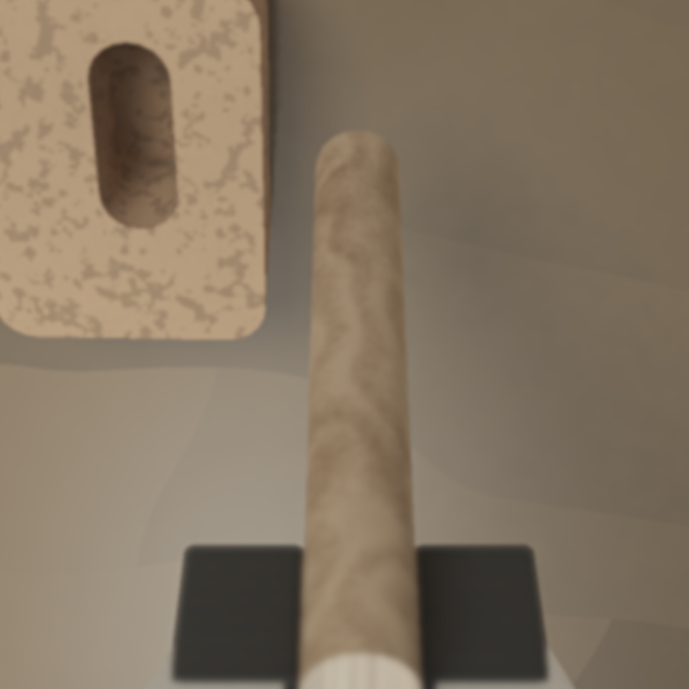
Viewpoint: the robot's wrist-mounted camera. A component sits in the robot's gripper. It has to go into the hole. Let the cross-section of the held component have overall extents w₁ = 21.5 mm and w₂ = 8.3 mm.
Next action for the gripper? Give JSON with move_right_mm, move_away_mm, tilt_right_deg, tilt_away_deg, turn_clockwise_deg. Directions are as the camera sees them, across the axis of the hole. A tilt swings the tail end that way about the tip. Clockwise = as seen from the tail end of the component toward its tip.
{"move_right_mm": -24.1, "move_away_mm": 0.1, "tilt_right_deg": 0, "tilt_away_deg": 0, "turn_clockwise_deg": 1}
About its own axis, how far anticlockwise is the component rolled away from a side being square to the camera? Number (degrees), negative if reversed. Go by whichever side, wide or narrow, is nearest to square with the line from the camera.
0
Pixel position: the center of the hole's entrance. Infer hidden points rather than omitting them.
x=134, y=139
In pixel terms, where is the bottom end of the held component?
x=357, y=226
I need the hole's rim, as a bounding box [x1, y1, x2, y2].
[88, 43, 177, 228]
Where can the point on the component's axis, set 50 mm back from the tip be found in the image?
x=358, y=556
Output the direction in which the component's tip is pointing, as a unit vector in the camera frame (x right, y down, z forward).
[0.00, -0.69, 0.72]
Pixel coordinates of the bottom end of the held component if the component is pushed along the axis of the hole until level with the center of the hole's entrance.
x=356, y=165
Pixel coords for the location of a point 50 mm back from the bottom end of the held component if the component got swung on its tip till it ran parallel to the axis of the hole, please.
x=358, y=556
